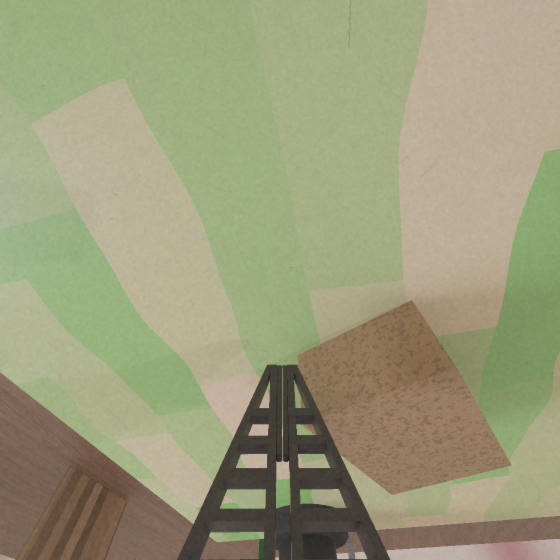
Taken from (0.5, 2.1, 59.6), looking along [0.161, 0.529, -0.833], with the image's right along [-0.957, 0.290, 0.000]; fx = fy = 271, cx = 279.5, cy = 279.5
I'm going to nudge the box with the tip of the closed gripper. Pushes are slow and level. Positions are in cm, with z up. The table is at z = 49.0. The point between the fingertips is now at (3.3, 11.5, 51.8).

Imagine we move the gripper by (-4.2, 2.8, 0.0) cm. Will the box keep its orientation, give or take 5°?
No.
